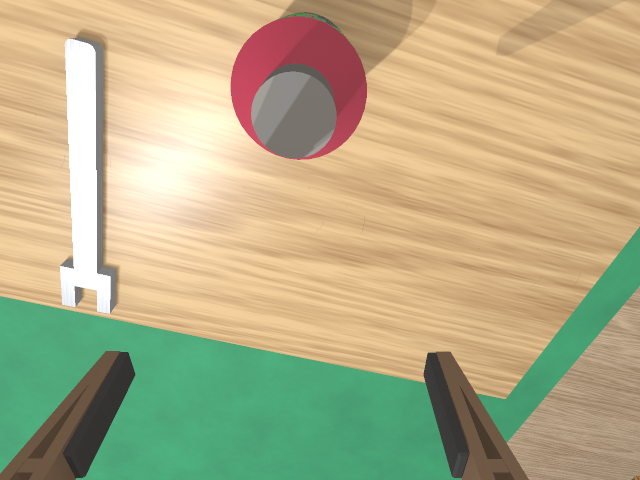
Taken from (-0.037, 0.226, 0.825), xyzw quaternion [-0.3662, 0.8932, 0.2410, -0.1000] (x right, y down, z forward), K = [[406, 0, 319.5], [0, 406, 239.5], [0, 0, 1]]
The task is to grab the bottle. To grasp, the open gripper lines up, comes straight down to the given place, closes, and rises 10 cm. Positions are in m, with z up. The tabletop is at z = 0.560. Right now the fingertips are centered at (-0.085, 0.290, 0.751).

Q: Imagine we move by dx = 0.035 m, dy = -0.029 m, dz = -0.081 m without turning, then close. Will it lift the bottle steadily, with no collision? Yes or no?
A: Yes

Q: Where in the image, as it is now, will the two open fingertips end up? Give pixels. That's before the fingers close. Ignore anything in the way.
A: (178, 111) and (380, 112)
